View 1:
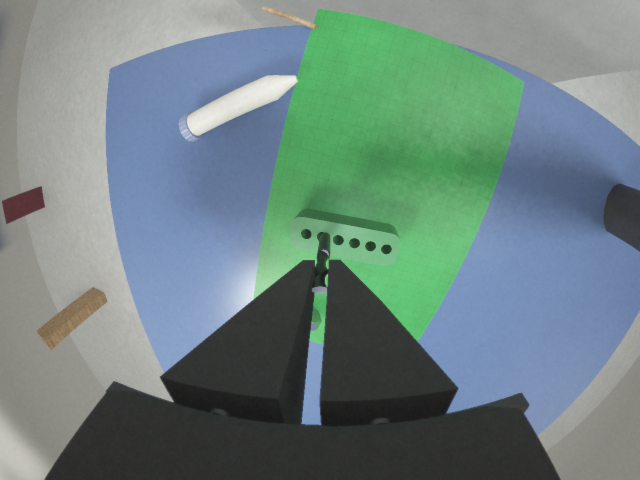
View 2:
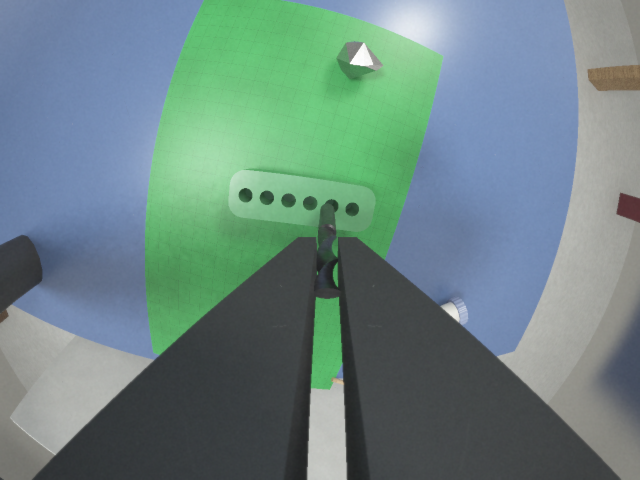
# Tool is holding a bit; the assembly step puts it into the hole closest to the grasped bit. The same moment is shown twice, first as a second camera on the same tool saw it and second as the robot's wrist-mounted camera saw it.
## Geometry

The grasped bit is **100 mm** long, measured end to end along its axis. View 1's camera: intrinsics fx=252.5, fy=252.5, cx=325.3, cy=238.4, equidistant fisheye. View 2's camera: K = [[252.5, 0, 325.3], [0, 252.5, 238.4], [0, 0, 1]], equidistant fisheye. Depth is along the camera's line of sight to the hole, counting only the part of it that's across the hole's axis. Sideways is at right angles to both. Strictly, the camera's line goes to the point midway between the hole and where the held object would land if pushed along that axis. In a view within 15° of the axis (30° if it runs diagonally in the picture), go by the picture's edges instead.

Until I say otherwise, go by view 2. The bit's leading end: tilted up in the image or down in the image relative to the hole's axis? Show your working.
Leading end at (327, 209)
50 mm back along its center line: (327, 237)
If it were straight, that would be at (338, 229)
The difference has a component of 7.3 px down in the image
At about 1.89 px/mm, that's 7.3 / 1.89 = 3.9 mm
Its back end leans asin(3.9 / 50) = 4° that way, so its leading end points up in the image
Answer: up
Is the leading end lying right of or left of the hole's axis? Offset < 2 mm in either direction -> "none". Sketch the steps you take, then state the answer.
Leading end at (327, 209), hole at (331, 206)
Gap along the axis ≈ 4.3 mm
Pushed straight in, it lands at (326, 208)
Its miss has a component of 5.0 px left
Scale that way ≈ 1.4 px/mm
Offset = 5.0 / 1.4 = 3.6 mm
Answer: left
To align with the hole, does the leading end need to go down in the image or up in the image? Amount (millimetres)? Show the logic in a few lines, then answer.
Leading end at (327, 209), hole at (331, 206)
Gap along the axis ≈ 4.3 mm
Pushed straight in, it lands at (326, 208)
Its miss has a component of 2.3 px down in the image
Scale that way ≈ 1.38 px/mm
Offset = 2.3 / 1.38 = 1.7 mm
Answer: up, 1.7 mm
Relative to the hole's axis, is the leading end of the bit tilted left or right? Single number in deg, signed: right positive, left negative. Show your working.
Leading end at (327, 209)
50 mm back along its center line: (327, 237)
If it were straight, that would be at (338, 229)
The difference has a component of 11.4 px left
At about 1.96 px/mm, that's 11.4 / 1.96 = 5.8 mm
Its back end leans asin(5.8 / 50) = 7° that way, so its leading end points right
Answer: 7
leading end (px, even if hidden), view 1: (325, 237)
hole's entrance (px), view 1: (322, 237)
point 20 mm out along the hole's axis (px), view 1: (318, 245)
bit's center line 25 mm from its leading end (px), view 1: (324, 246)
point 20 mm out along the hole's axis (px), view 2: (335, 212)
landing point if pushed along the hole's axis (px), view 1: (325, 235)
